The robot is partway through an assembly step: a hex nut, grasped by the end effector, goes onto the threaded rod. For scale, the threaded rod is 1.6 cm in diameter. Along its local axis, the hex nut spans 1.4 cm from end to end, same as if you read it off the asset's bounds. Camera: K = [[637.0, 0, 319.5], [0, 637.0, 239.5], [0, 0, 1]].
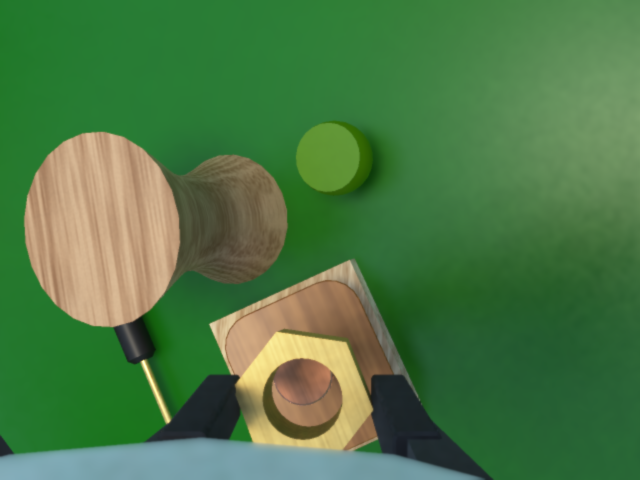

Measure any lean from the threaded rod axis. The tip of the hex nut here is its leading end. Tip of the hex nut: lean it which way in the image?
Left

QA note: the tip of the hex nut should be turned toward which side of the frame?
Left

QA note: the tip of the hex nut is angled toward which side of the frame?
Right

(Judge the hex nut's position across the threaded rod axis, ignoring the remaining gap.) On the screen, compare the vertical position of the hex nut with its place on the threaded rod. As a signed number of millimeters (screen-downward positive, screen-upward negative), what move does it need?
-0.9 mm

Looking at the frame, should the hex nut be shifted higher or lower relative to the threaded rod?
Higher

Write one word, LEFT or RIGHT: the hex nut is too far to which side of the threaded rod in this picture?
RIGHT

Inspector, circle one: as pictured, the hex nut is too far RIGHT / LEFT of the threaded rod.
Right

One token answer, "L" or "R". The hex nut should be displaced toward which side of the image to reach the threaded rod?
L
